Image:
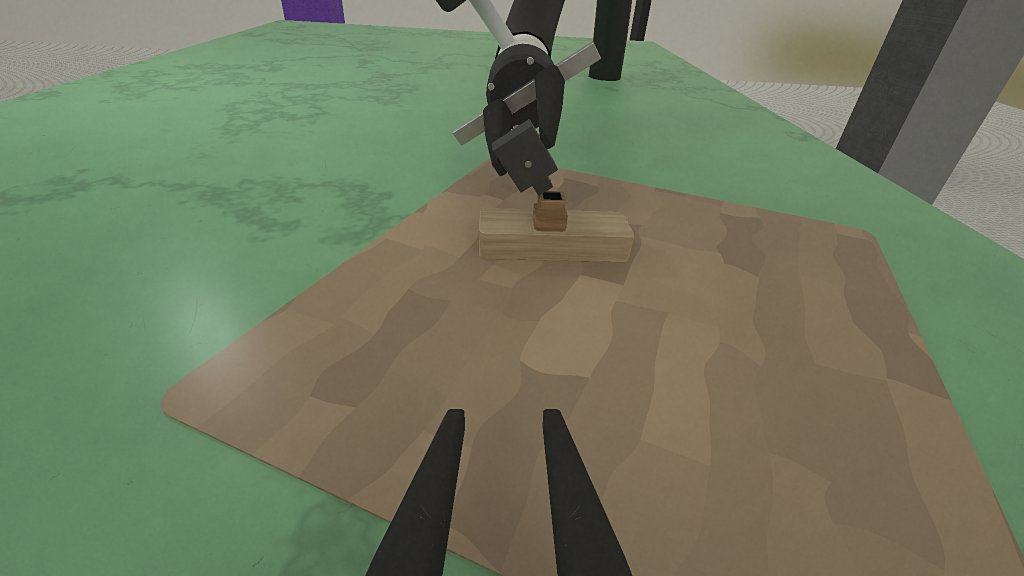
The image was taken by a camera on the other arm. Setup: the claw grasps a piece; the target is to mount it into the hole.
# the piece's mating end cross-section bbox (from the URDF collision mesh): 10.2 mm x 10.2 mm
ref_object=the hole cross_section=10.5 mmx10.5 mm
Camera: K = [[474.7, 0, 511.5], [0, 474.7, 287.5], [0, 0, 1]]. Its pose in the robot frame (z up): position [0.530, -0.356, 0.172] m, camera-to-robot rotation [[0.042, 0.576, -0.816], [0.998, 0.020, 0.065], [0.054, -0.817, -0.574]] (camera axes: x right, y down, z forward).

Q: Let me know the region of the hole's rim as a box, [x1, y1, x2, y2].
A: [542, 191, 561, 199]

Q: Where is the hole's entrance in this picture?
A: (552, 195)

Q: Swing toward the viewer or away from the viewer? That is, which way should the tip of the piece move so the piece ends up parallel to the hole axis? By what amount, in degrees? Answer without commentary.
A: Toward, 6 deg

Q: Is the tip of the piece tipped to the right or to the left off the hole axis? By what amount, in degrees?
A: Right, 34 deg

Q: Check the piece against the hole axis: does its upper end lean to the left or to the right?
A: Left

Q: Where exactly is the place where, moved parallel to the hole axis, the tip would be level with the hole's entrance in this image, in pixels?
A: (544, 194)

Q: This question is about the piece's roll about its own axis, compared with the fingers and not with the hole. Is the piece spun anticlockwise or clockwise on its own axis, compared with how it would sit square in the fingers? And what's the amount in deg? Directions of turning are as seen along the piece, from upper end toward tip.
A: Can't tell exactly from this view: probably between 12 deg clockwise and 16 deg anticlockwise. I'd look again from closer, or from another side.

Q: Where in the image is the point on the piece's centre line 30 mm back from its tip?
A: (518, 146)

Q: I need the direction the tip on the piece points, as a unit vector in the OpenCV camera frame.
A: [0.53, 0.68, 0.51]

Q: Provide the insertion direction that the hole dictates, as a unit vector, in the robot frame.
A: [0.00, 0.00, -1.00]

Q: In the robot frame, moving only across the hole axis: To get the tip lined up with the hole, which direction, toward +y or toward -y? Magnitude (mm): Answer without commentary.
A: +y, 4.5 mm

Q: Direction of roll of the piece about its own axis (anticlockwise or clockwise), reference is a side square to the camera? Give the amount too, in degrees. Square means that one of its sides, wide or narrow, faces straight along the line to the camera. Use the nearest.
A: Hard to tell from this view: probably between 21 deg clockwise and 7 deg anticlockwise. I'd look again from closer, or from another side.

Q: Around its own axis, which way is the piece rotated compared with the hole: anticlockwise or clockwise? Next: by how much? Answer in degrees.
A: Unclear from this view: somewhere between 19 deg clockwise and 9 deg anticlockwise. A closer look or another angle would help.

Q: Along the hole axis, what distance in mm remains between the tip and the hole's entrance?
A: 3.8 mm

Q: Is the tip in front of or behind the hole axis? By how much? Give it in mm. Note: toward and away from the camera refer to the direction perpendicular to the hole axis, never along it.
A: Behind, 1.4 mm

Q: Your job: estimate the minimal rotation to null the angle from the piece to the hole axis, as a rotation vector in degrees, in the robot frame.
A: [-35, 0, 0]

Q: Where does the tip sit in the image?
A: (544, 188)

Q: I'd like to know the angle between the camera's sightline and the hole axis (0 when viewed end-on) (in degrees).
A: 66 deg

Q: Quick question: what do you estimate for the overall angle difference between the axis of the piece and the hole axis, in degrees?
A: 35 deg
